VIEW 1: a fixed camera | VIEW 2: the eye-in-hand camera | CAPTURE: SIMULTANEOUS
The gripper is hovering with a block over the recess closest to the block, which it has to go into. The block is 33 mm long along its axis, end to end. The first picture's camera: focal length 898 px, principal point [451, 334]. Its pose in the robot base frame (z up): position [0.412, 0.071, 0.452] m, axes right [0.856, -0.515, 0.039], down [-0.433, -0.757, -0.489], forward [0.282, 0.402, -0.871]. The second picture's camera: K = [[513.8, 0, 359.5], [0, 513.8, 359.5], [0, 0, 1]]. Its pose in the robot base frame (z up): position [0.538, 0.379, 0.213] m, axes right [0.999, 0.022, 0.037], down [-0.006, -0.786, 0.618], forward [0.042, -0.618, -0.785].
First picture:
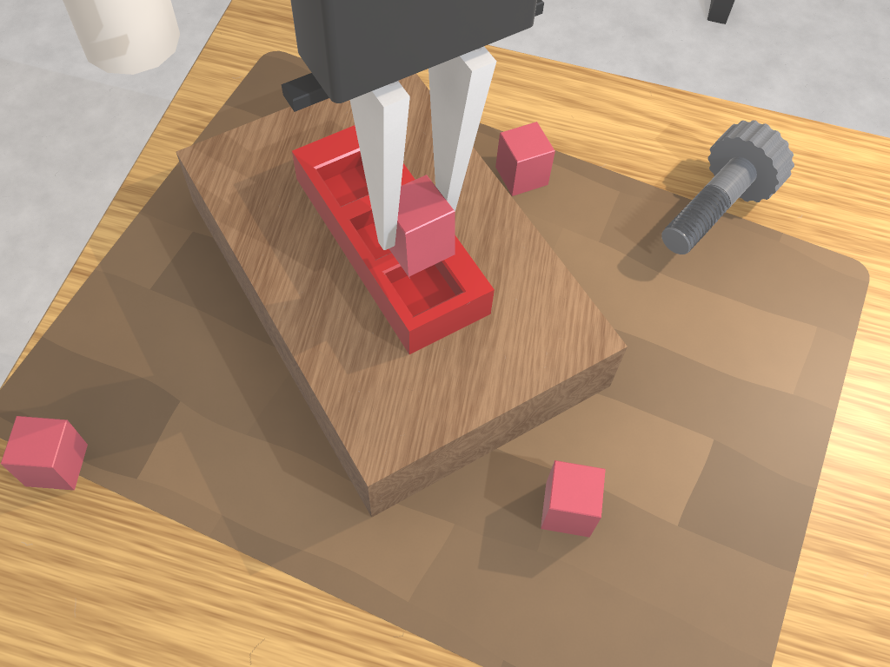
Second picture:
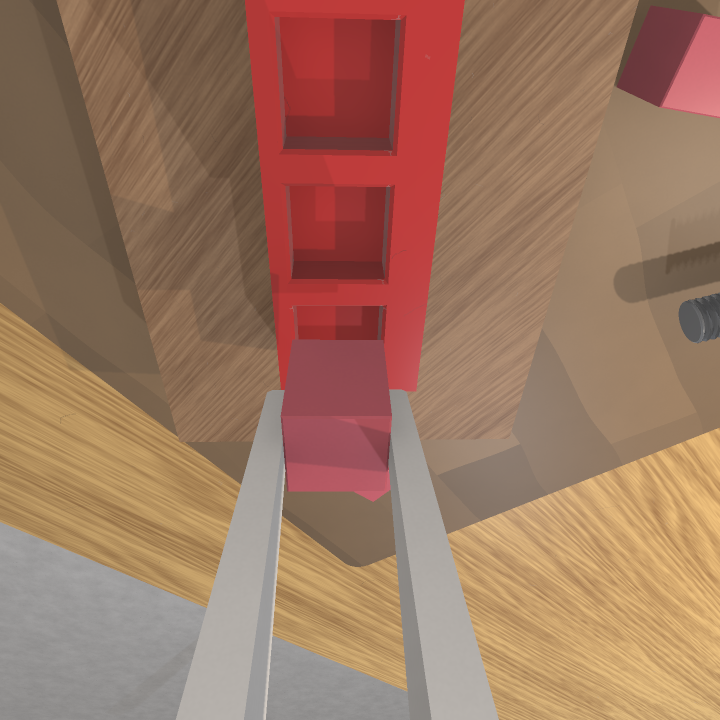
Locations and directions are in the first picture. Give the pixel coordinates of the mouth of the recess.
[423, 281]
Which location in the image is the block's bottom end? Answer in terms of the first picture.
[418, 247]
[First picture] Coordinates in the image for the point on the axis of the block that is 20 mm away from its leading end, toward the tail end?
[417, 221]
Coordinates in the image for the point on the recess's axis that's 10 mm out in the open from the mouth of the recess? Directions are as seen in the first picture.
[424, 270]
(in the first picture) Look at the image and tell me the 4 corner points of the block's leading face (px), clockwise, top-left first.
[384, 241], [427, 220], [453, 254], [409, 276]
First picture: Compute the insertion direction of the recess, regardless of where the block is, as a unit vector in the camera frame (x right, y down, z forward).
[-0.04, 0.49, 0.87]
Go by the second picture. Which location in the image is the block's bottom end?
[338, 375]
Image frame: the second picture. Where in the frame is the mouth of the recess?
[338, 344]
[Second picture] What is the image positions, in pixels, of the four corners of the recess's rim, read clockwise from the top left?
[292, 307], [383, 307], [378, 376], [297, 377]
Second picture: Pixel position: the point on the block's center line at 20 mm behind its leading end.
[337, 421]
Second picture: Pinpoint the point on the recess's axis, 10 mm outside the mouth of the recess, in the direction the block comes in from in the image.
[338, 362]
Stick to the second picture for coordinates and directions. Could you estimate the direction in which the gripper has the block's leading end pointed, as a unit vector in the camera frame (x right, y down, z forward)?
[-0.02, -0.57, 0.82]
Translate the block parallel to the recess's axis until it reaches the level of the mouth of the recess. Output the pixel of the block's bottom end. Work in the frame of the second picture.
[337, 331]
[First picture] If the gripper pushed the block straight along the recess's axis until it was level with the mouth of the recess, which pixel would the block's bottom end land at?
[418, 273]
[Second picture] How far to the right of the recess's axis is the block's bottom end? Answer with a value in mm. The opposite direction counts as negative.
-0.1
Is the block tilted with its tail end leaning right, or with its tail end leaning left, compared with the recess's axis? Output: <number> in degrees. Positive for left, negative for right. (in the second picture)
+1
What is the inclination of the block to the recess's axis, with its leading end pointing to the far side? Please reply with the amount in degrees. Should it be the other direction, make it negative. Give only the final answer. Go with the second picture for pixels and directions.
+3
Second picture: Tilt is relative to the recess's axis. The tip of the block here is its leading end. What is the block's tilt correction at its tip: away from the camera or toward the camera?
The tip needs 3° toward the camera.
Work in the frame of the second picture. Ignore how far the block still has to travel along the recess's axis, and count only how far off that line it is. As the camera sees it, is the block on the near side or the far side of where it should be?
the near side
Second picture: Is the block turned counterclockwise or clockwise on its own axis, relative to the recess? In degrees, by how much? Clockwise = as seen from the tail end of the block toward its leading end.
0°
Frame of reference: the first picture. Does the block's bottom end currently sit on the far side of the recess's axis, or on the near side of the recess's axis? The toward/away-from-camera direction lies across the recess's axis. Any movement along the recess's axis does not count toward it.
far side
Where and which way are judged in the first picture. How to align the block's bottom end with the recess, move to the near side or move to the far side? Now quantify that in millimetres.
4.5 mm to the near side
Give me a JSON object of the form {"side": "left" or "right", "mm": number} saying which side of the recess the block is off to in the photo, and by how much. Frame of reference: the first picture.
{"side": "left", "mm": 2.8}
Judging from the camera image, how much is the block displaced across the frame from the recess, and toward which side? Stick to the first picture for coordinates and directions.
2.8 mm toward the left
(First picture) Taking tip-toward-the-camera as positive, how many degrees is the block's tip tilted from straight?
2 degrees
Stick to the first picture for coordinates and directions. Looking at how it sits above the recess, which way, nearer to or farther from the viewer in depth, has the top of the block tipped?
Away from the viewer
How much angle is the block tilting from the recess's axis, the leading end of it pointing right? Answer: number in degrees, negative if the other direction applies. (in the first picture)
+2
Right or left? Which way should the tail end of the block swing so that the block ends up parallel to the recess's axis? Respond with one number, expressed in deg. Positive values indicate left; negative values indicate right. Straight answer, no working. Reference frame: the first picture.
-2
